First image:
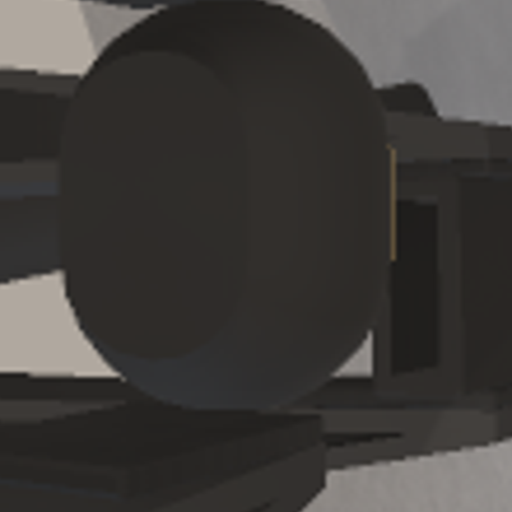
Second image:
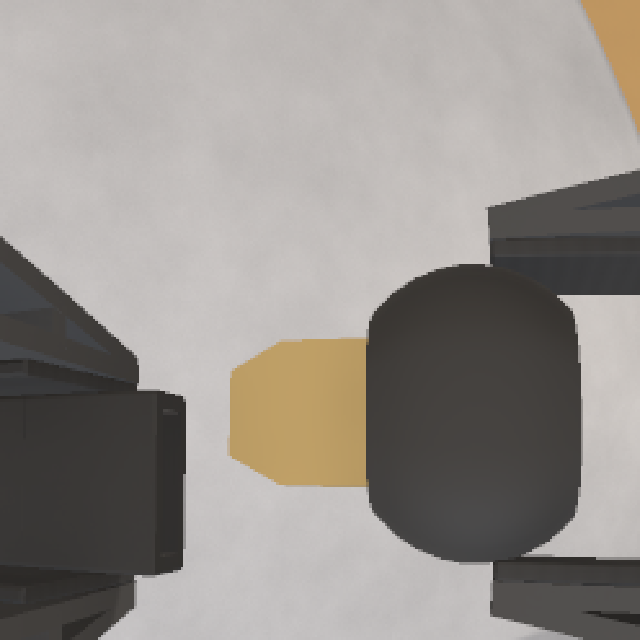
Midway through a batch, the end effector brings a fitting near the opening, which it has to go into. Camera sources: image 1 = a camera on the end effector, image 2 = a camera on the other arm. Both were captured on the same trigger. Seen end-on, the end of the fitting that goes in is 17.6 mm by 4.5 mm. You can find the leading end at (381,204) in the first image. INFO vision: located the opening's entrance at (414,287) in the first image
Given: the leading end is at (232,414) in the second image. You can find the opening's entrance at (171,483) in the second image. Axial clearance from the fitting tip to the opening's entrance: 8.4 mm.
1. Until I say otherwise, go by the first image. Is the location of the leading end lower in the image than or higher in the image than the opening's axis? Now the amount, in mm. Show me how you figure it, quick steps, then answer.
Leading end at (381,204), opening at (414,287)
Gap along the axis ≈ 8.4 mm
Pushed straight in, it lands at (414,205)
Its miss has a component of 82.8 px up in the image
Scale that way ≈ 9.39 px/mm
Offset = 82.8 / 9.39 = 8.8 mm
Answer: Higher, 8.8 mm
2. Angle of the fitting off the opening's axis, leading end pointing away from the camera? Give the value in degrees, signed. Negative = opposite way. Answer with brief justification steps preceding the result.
Leading end at (381,204)
30 mm back along its center line: (233,204)
If it were straight, that would be at (230,200)
The difference has a component of 2.7 px toward the camera
At about 10.23 px/mm, that's 2.7 / 10.23 = 0.3 mm
Its rear end leans asin(0.3 / 30) = 1° that way, so its leading end points away from the camera
Answer: 1
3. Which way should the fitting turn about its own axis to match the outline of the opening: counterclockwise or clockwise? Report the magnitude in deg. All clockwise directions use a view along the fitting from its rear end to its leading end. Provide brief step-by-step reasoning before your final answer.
Across its leading end, its midline runs from (381,151) to (382,256)
Matched to the opening, that would run from (379,151) to (383,256)
So it's rolled about 2° clockwise
Answer: Counterclockwise, 2°
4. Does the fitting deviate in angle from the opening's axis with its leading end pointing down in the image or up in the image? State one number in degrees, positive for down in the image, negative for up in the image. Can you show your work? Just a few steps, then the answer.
Leading end at (381,204)
30 mm back along its center line: (233,204)
If it were straight, that would be at (230,200)
The difference has a component of 4.7 px down in the image
At about 11.9 px/mm, that's 4.7 / 11.9 = 0.4 mm
Its rear end leans asin(0.4 / 30) = 1° that way, so its leading end points up in the image
Answer: -1
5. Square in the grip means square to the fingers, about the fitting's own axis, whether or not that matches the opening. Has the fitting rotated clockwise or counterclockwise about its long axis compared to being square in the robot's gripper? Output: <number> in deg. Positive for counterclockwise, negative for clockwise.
0
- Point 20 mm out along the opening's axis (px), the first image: (329,296)
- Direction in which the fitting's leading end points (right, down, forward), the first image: [0.56, 0.01, 0.83]
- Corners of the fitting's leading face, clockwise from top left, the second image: (230,371), (236,374), (235,457), (228,455)
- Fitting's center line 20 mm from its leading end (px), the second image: (388,413)
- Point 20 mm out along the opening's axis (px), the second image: (320,484)
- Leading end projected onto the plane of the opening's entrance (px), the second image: (172,415)
